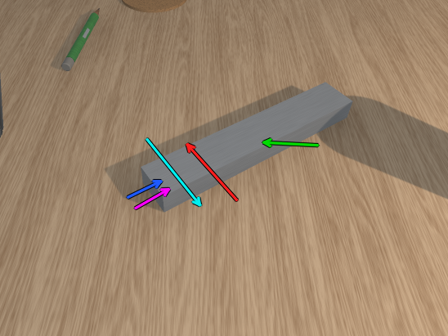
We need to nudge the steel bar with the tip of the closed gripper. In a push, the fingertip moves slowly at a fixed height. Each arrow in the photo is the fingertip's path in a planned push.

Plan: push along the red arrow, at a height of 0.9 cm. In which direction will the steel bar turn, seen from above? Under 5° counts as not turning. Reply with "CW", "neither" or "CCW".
CW
